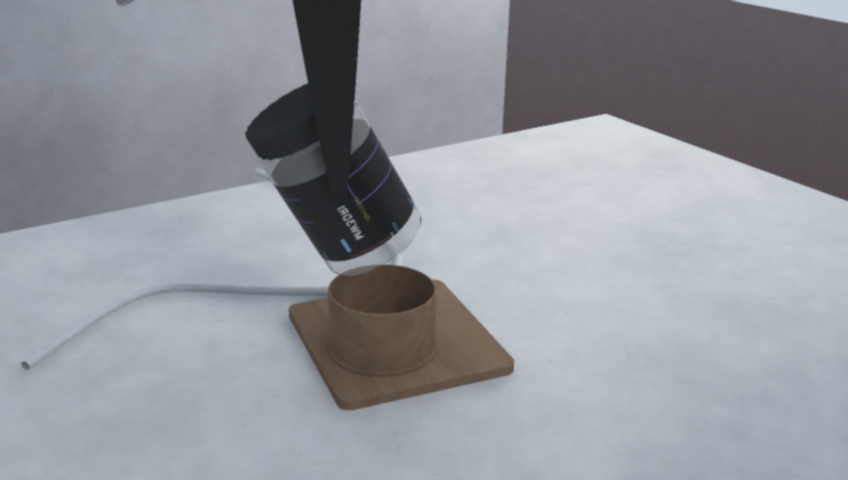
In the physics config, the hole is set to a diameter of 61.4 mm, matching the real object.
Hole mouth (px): x=382, y=288
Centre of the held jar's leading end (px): x=375, y=242
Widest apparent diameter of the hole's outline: 104 px
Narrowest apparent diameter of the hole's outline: 49 px
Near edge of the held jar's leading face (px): x=377, y=267
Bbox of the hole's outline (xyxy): [330, 264, 434, 313]
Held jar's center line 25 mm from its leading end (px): x=353, y=206
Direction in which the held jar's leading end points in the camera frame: [0.44, 0.76, 0.48]
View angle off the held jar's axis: 63.2°
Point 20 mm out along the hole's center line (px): x=382, y=257
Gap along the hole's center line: 39.4 mm
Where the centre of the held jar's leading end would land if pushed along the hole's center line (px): x=376, y=305

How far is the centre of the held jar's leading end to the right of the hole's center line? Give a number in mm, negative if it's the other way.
-3.6

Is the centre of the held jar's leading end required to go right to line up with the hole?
Yes

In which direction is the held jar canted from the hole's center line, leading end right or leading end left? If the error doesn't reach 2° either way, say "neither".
Right

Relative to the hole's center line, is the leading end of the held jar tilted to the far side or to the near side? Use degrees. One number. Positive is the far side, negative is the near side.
+5.8

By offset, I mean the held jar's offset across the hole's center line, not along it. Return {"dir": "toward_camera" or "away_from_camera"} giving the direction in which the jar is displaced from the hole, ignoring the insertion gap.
{"dir": "toward_camera"}
